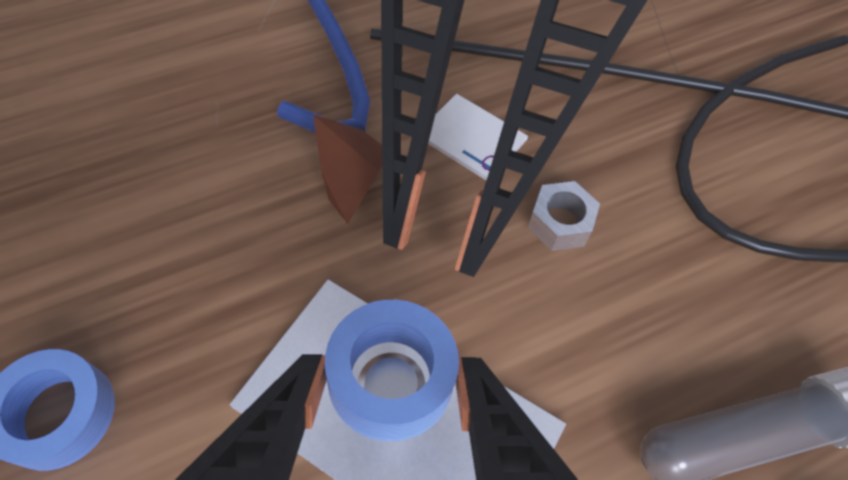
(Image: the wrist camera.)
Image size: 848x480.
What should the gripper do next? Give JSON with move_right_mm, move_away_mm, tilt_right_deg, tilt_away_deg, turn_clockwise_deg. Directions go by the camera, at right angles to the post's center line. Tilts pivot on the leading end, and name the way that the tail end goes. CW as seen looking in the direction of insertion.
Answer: {"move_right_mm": 0.1, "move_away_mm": 0.7, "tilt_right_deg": -3, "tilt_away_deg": -5, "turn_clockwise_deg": 0}
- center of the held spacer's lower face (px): [390, 378]
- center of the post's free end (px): [391, 383]
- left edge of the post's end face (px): [364, 385]
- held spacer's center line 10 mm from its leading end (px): [392, 361]
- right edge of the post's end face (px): [417, 380]
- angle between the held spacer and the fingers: 48°
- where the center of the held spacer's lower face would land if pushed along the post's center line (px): [391, 385]
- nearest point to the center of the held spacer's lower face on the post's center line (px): [390, 375]
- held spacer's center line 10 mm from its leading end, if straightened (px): [389, 365]
